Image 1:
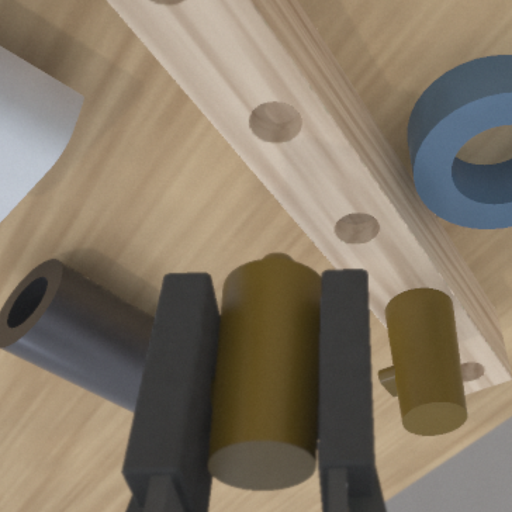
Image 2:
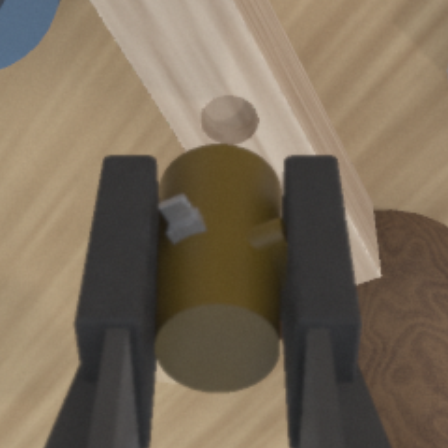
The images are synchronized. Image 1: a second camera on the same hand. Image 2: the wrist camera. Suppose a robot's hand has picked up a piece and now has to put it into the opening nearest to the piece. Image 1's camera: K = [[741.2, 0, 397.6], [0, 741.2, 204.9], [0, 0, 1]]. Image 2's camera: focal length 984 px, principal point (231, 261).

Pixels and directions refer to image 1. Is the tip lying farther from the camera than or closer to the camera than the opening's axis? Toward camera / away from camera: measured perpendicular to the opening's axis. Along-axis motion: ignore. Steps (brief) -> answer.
Image 1: tip at (277, 263), opening at (275, 123)
Image 2: tip at (220, 169), opening at (229, 121)
Let g be the gap along the axis, d the offset away from image 1's camera, and s the offset to the right in image 1
s ≈ 1.3 mm
In image 1 it looks 26.2 mm out along the axis: 0.62 g + 0.79 d - 0.01 s = 26.2
In image 2 it looks 7.7 mm out along the axis: 0.53 g - 0.85 d - 0.03 s = 7.7
Solving: g = 30.0 mm, d = 9.6 mm
Answer: farther
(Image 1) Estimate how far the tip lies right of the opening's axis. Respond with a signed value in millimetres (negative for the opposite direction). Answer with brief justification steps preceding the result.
Tip at (277, 263), opening at (275, 123)
Gap along the axis ≈ 30.1 mm
Pushed straight in, it lands at (280, 159)
Its miss has a component of 6.0 px right
Scale that way ≈ 4.77 px/mm
Offset = 6.0 / 4.77 = 1.3 mm
Answer: 1.3
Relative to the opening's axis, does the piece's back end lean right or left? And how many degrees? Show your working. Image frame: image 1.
Tip at (277, 263)
30 mm back along its center line: (267, 405)
If it were straight, that would be at (274, 405)
The difference has a component of 6.9 px left
At about 6.36 px/mm, that's 6.9 / 6.36 = 1.1 mm
Its back end leans asin(1.1 / 30) = 2° that way, so its tip points right
Answer: 2° left
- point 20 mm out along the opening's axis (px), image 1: (273, 189)
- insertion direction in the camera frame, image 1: [-0.09, -0.70, 0.71]
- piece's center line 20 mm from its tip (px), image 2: (219, 249)
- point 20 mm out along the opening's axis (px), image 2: (224, 182)
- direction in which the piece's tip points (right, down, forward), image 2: [0.00, -0.64, 0.77]
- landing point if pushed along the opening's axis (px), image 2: (227, 74)
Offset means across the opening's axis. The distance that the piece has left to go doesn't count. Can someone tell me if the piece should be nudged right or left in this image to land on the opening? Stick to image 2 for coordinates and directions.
It should be nudged right.
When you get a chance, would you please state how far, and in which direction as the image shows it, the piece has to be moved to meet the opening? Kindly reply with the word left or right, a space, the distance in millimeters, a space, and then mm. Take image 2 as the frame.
right 0.9 mm
